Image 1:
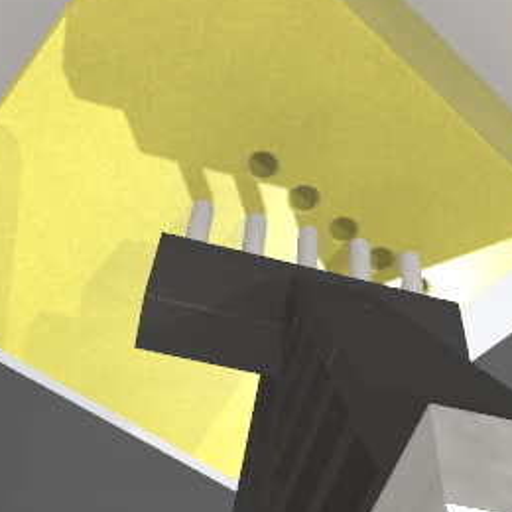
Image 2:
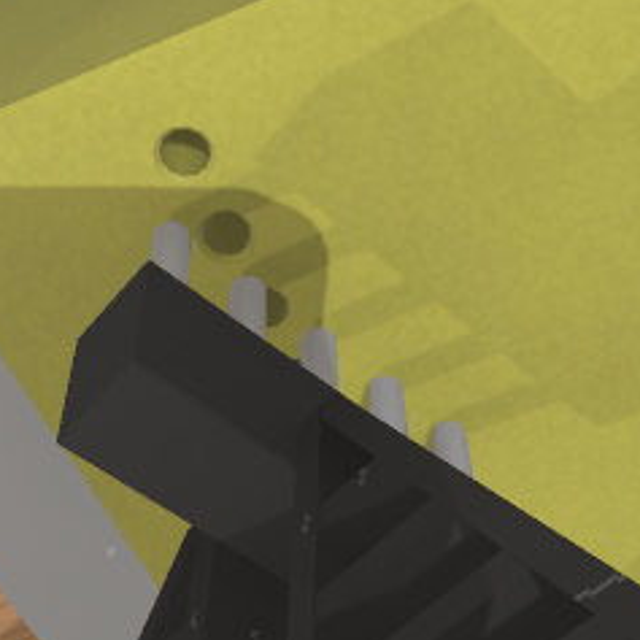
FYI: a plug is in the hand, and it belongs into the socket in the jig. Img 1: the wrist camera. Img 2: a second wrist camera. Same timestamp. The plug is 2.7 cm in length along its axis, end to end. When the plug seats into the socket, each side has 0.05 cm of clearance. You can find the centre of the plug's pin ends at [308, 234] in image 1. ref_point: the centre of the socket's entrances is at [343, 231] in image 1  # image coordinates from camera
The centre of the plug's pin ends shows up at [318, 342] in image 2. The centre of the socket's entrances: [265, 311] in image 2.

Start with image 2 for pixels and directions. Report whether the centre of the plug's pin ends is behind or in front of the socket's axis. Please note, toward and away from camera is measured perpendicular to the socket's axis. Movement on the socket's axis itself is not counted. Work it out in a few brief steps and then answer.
Image 2: leading end at [318, 342], socket at [265, 311]
Image 1: leading end at [308, 234], socket at [343, 231]
Let g be the gap along the axis, d the offset away from image 2's camera, and s the offset to the right in image 2
s ≈ 4.7 mm
In image 2 it looks 2.5 mm out along the axis: 0.54 g + 0.84 d - 0.03 s = 2.5
In image 1 it looks 0.2 mm out along the axis: 0.54 g - 0.79 d + 0.28 s = 0.2
Solving: g = 1.3 mm, d = 2.3 mm
Answer: behind

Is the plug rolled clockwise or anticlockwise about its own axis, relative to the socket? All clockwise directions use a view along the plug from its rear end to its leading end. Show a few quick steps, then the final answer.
Across its leading end, its midline runs from [158, 228] to [460, 443]
Matched to the socket, that would run from [235, 174] to [388, 483]
So it's rolled about 27° anticlockwise
Answer: anticlockwise

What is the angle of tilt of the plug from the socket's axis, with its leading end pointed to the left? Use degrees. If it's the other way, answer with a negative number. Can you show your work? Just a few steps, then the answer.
Leading end at [318, 342]
10 mm back along its center line: [321, 409]
If it were straight, that would be at [319, 410]
The difference has a component of 2.4 px to the right
At about 12.15 px/mm, that's 2.4 / 12.15 = 0.2 mm
Its rear end leans asin(0.2 / 10) = 1° that way, so its leading end points to the left
Answer: 1

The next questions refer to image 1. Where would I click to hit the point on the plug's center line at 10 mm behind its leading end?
[307, 274]

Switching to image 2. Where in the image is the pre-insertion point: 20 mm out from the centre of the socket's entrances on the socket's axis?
[258, 454]

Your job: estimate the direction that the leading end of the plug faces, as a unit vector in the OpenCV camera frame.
[-0.02, -0.63, 0.77]

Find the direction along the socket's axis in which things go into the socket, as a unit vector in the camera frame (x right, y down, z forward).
[0.00, -0.64, 0.77]

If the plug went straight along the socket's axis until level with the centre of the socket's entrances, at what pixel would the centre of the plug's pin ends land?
[318, 334]

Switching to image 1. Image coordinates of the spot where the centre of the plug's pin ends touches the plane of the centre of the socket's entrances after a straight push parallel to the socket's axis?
[308, 229]

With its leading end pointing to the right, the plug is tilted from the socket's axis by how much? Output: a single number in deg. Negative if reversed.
1
